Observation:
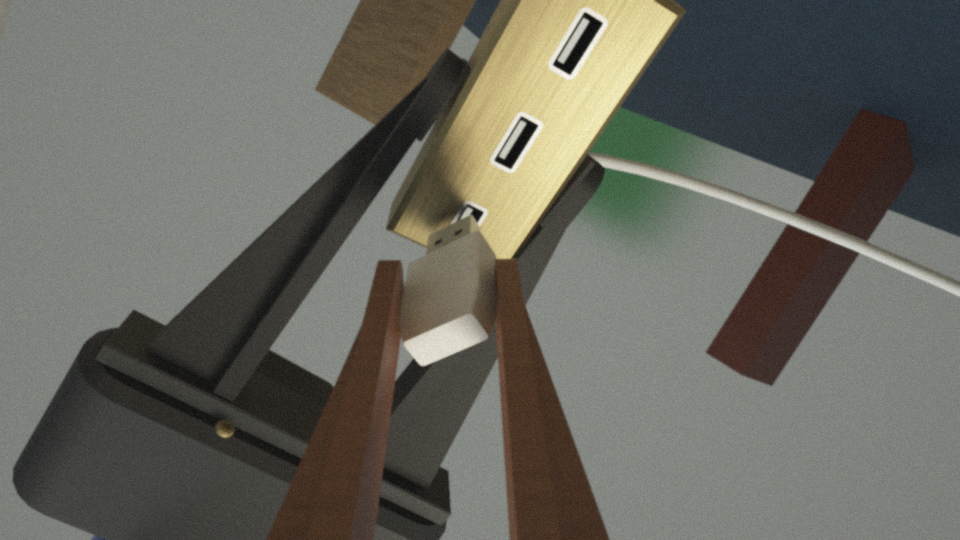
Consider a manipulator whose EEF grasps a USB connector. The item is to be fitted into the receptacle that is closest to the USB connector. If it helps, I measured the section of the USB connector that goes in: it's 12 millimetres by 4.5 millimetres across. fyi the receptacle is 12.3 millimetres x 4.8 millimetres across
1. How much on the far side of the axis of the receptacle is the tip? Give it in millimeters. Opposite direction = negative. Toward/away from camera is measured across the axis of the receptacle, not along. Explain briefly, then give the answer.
Tip at (454, 231), receptacle at (463, 227)
Gap along the axis ≈ 4.2 mm
Pushed straight in, it lands at (454, 223)
Its miss has a component of 3.7 px nearer to the camera
Scale that way ≈ 3.63 px/mm
Offset = 3.7 / 3.63 = 1.0 mm
Final answer: -1.0
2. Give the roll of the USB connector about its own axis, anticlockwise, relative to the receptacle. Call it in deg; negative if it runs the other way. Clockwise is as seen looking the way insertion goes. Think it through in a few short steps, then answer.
Across its tip, its midline runs from (432, 242) to (476, 220)
Matched to the receptacle, that would run from (442, 250) to (466, 212)
So it's rolled about 31° clockwise
Final answer: -31
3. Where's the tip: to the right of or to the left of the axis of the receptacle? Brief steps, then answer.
Tip at (454, 231), receptacle at (463, 227)
Gap along the axis ≈ 4.2 mm
Pushed straight in, it lands at (454, 223)
Its miss has a component of 9.4 px to the left
Scale that way ≈ 4.14 px/mm
Offset = 9.4 / 4.14 = 2.3 mm
Final answer: Left
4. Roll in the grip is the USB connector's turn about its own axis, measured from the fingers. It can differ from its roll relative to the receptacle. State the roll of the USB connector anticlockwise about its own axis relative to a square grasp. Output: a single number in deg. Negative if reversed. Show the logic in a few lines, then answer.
Across its tip, its midline runs from (432, 242) to (476, 220)
Square in the fingers, that would run from (428, 231) to (479, 231)
So it's rolled about 29° anticlockwise
Final answer: +29
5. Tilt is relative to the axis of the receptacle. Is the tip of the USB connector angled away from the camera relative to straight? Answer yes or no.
no
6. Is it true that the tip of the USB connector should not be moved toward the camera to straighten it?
Yes
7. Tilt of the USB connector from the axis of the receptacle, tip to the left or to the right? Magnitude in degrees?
1° right
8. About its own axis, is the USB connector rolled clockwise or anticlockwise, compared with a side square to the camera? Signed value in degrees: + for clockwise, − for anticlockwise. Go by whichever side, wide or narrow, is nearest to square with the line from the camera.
-35
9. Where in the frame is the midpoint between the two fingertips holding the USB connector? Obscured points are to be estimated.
(448, 276)
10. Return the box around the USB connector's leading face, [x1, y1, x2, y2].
[427, 213, 481, 249]
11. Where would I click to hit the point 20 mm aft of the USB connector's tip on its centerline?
(450, 281)
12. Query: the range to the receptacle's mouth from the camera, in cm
15.7 cm
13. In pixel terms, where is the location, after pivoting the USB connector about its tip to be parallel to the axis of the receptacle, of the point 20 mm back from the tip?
(451, 279)
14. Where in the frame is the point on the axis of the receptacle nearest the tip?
(463, 236)
